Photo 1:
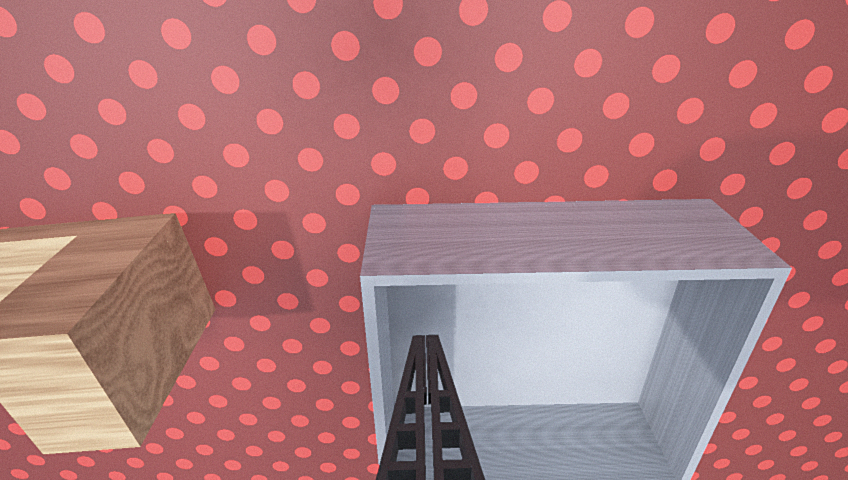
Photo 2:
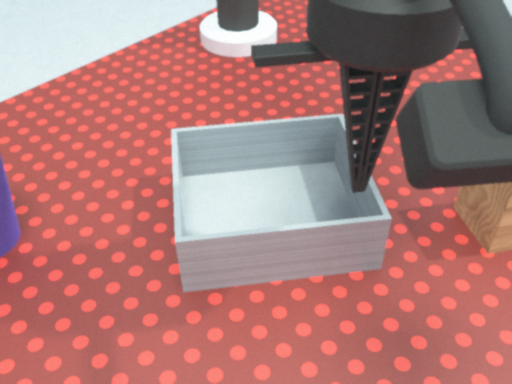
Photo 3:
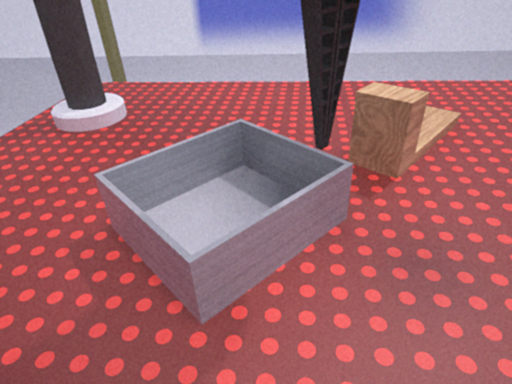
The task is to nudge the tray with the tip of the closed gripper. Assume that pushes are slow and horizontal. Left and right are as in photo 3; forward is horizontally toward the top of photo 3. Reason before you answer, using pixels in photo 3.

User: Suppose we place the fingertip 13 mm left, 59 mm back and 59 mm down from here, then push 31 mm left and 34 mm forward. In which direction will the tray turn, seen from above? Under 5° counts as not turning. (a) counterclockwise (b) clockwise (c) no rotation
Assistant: Center of mass: (226, 205)
Path: (310, 275) to (260, 240)
Looking along the push, its line passes 1 mm left of the center of mass.
That leaves almost no lever to turn it.
Answer: c
